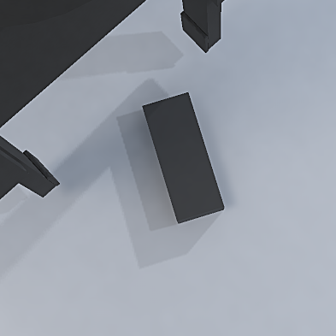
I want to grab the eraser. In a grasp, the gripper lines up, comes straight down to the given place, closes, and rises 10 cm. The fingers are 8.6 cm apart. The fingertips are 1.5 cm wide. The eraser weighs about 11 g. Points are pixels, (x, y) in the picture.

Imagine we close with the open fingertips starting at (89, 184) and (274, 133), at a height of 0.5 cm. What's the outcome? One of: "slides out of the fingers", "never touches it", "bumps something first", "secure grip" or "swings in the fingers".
secure grip
